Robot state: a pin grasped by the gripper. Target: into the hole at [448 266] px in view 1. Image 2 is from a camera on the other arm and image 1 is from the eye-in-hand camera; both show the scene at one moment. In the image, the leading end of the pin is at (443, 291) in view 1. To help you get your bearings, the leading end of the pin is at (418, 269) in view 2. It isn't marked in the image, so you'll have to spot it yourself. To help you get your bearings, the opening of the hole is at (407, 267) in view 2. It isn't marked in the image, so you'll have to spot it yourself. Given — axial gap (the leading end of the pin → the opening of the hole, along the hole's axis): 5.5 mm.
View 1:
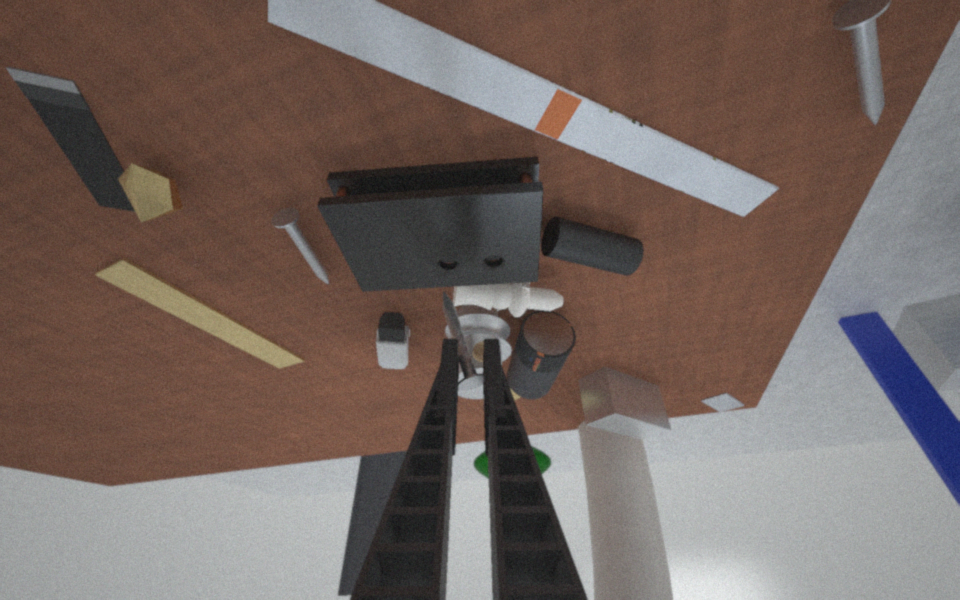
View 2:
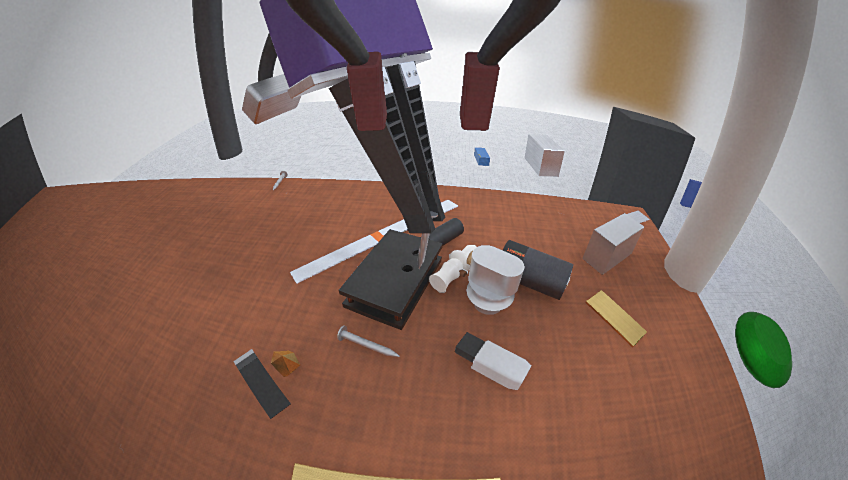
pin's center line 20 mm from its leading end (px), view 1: (455, 327)
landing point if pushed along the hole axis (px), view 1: (444, 282)
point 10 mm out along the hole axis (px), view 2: (407, 258)
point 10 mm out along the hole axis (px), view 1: (447, 283)

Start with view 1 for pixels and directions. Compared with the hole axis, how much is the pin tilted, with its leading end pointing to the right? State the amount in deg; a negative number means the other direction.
-17

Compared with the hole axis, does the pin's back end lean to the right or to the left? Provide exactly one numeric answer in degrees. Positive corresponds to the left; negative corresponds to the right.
-17
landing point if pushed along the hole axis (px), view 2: (418, 274)

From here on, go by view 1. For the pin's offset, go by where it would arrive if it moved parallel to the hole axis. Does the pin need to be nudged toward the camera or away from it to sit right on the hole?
Toward it

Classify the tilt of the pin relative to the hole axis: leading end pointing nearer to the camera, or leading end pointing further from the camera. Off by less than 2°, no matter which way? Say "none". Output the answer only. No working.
none
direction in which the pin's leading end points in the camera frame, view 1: [-0.30, -0.79, 0.54]
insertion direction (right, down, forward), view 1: [-0.01, -0.80, 0.60]
